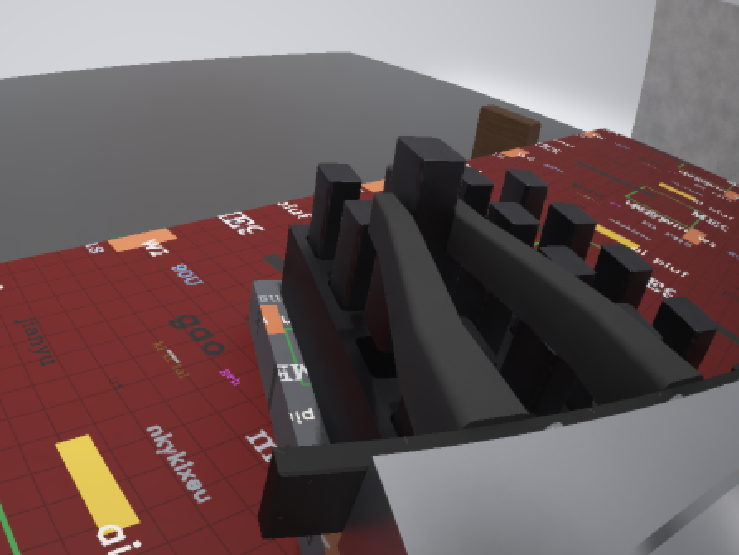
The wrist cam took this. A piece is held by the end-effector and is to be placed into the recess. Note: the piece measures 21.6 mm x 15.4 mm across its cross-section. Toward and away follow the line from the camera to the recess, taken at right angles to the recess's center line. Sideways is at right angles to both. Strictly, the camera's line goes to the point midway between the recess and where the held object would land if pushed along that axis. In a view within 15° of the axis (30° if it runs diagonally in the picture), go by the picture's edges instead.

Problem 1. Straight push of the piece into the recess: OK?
No. Move the piece 1 mm towards the camera. Then slide it straight in.
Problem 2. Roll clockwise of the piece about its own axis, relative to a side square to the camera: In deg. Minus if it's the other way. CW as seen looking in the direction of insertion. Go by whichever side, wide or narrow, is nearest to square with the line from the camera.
-29
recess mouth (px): (385, 356)
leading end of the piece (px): (389, 332)
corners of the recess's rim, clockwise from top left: (353, 337), (396, 335), (418, 375), (372, 379)
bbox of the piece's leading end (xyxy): [360, 314, 420, 352]
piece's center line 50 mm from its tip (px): (420, 201)
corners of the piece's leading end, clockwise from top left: (360, 315), (399, 314), (420, 349), (379, 352)
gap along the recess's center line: 10 mm
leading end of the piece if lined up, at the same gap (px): (391, 334)
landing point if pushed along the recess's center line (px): (383, 354)
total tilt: 0°
